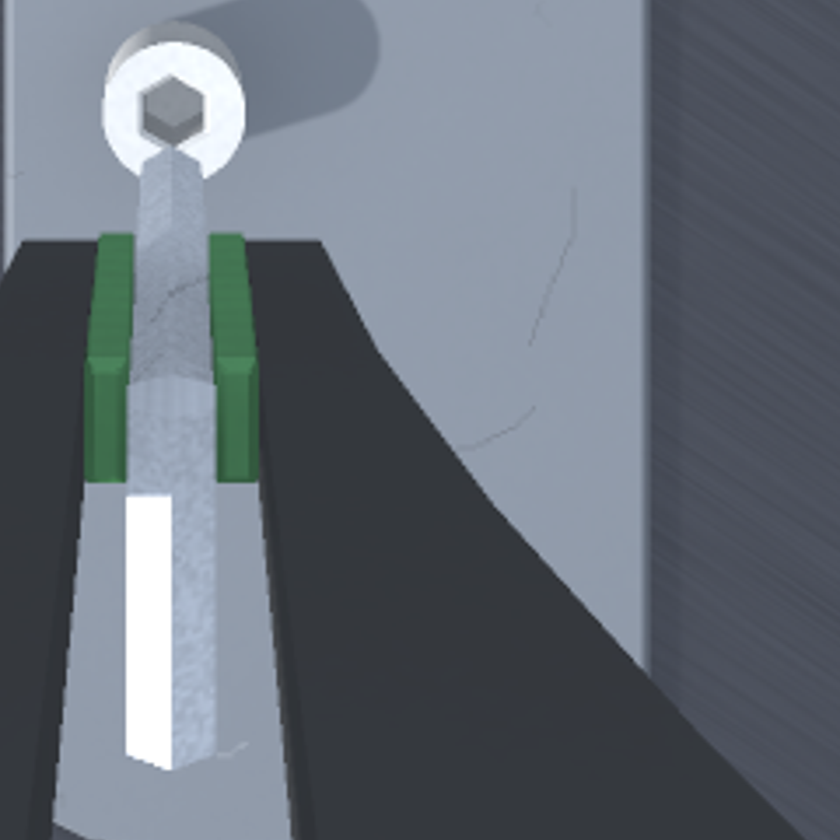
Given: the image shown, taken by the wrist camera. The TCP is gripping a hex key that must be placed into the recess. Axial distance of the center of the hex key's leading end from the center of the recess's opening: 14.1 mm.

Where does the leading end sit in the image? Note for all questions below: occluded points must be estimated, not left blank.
(171, 178)

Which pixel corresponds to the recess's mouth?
(174, 113)

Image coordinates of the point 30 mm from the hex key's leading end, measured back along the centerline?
(171, 391)

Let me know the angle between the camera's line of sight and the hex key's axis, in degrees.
18°

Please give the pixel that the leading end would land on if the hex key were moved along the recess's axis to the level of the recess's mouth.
(171, 113)

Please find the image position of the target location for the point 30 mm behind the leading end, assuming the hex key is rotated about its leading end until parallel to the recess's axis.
(171, 392)

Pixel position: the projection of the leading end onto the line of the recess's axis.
(174, 179)

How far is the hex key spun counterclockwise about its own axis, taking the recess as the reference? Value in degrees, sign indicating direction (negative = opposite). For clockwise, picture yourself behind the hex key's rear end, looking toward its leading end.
0
